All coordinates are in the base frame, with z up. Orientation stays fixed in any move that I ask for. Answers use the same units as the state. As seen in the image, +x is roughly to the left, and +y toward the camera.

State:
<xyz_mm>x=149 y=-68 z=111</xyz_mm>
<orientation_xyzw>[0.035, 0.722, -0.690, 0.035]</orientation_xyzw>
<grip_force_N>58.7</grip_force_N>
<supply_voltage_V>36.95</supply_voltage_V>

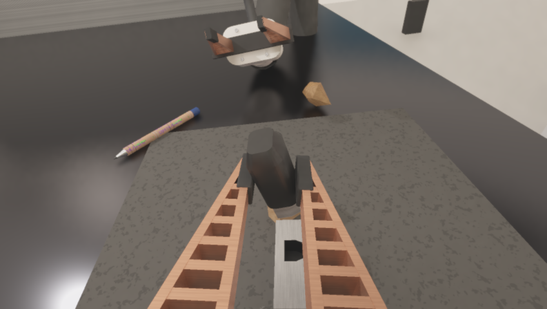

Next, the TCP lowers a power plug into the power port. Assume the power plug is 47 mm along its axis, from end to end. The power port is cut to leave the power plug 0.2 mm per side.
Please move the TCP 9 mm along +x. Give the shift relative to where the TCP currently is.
x=9 y=0 z=0
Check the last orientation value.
[0.035, 0.722, -0.690, 0.035]
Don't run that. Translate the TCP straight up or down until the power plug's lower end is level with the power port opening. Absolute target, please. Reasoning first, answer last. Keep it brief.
Now at x=149 y=-68 z=111
Move by x=0 y=0 z=-45
x: 149 + 0 = 149
y: -68 + 0 = -68
z: 111 - 45 = 66
Answer: x=149 y=-68 z=66
